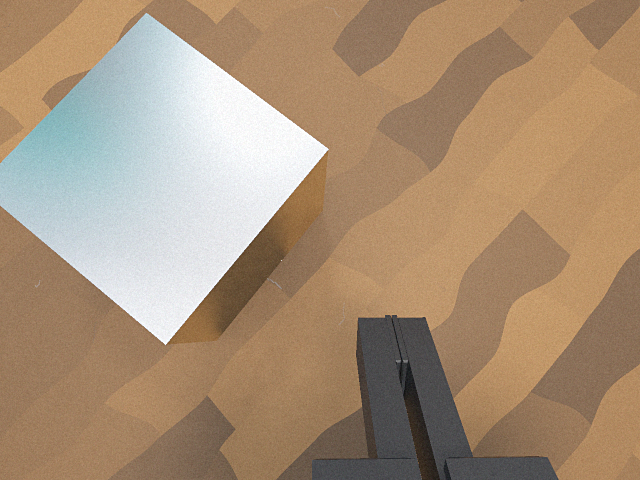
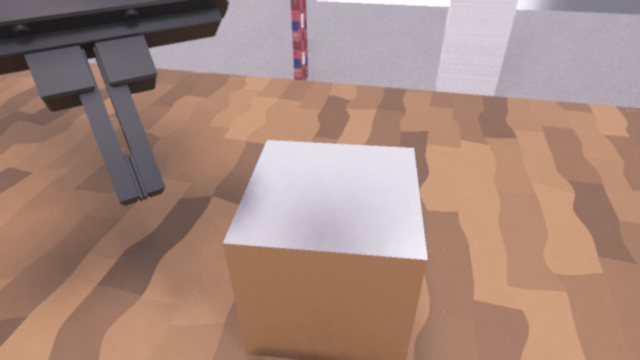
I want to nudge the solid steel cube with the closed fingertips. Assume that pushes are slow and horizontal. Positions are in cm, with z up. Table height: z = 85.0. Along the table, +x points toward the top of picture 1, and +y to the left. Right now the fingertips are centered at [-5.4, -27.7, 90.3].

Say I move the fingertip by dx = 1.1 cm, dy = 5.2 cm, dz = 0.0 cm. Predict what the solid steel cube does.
It slides, and turns clockwise by about 20° (seen from above).

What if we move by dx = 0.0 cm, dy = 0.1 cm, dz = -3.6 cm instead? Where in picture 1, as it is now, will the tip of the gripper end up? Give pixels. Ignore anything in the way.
[367, 333]

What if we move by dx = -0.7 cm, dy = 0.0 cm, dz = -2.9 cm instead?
[374, 357]
